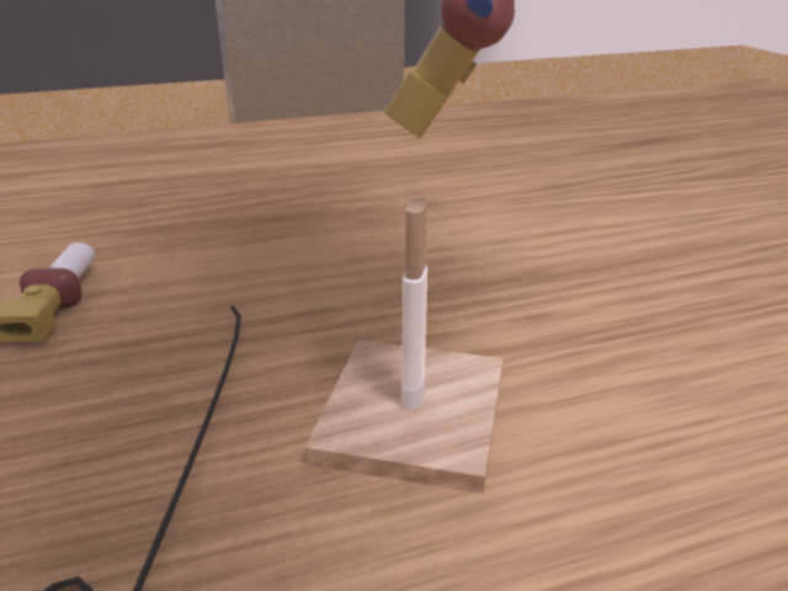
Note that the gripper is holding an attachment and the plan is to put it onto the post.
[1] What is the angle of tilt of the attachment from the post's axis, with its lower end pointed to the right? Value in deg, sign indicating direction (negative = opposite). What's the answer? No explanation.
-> -31
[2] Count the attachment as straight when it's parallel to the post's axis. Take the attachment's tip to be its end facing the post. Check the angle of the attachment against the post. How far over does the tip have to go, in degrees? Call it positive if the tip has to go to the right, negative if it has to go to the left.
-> +31°
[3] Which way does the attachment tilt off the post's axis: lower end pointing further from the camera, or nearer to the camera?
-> Further
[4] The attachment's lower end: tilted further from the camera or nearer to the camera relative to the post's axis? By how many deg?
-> Further, 7°
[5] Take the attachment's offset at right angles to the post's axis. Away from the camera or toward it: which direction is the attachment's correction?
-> Toward the camera.
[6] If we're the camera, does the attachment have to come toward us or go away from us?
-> toward us
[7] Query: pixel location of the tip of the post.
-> (416, 205)
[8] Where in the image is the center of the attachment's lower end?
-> (408, 118)
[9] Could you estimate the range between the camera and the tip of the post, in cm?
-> 24.1 cm
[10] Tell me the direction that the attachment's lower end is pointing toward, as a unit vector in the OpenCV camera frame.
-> [-0.52, 0.68, 0.51]
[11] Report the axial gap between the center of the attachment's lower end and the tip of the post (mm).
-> 29.0 mm
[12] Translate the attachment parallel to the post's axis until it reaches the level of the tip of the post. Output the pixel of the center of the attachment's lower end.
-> (408, 199)
